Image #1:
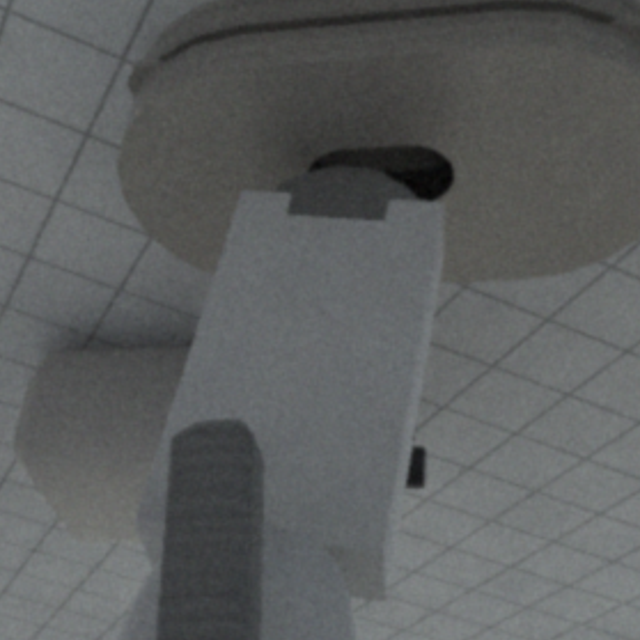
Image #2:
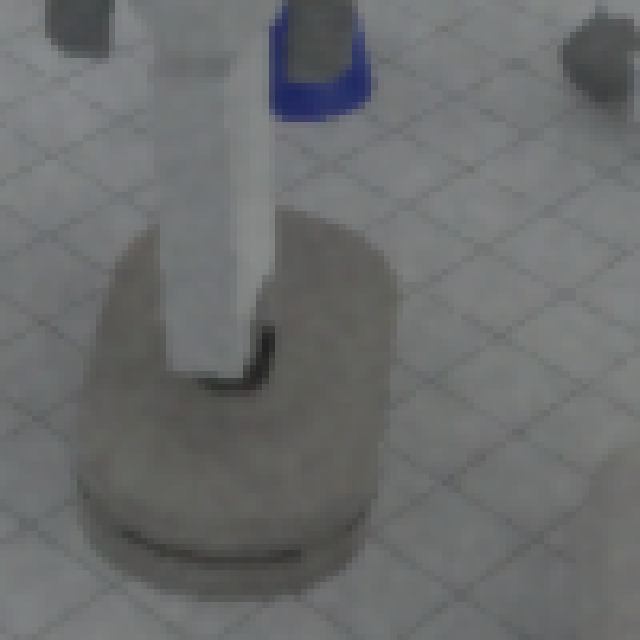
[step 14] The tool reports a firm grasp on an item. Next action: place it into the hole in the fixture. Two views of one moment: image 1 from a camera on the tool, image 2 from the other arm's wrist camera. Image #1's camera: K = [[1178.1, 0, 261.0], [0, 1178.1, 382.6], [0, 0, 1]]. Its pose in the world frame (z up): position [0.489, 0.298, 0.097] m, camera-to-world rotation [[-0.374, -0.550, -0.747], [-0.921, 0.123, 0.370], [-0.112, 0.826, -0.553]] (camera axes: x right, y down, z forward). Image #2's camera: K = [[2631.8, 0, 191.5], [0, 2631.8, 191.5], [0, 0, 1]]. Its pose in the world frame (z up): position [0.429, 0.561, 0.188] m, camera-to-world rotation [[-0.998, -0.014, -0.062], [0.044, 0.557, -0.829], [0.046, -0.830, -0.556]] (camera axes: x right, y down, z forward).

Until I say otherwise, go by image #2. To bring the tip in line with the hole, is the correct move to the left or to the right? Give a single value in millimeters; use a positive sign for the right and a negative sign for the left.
0.9

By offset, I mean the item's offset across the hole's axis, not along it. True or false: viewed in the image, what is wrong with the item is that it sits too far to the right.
False

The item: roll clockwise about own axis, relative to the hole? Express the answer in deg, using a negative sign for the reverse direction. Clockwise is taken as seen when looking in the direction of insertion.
4

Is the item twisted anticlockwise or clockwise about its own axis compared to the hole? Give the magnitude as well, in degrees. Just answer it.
clockwise, 4°

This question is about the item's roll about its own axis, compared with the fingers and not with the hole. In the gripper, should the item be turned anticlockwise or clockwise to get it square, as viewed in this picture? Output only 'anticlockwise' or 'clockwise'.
anticlockwise

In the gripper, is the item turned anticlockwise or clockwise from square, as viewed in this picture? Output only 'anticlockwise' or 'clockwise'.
clockwise

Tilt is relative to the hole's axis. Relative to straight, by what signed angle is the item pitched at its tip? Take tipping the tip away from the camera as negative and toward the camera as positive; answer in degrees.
-5°

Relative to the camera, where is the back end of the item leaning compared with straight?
Toward the camera

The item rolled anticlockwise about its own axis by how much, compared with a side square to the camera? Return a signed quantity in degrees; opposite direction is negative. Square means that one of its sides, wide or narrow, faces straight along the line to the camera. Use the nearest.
-13

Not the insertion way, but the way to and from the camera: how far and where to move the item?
2.5 mm farther from the camera

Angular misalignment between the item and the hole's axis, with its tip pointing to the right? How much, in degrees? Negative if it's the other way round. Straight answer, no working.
5
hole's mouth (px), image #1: (379, 177)
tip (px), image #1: (353, 182)
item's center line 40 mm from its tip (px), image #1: (273, 510)
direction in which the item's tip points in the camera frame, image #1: [0.21, -0.78, 0.59]
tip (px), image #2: (225, 358)
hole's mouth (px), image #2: (234, 352)
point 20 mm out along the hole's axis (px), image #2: (244, 203)
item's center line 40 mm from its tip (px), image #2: (210, 60)
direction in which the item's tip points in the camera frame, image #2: [0.05, 0.79, 0.62]
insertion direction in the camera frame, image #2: [-0.05, 0.83, 0.56]
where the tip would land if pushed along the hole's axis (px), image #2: (224, 365)
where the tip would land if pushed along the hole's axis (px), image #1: (354, 174)
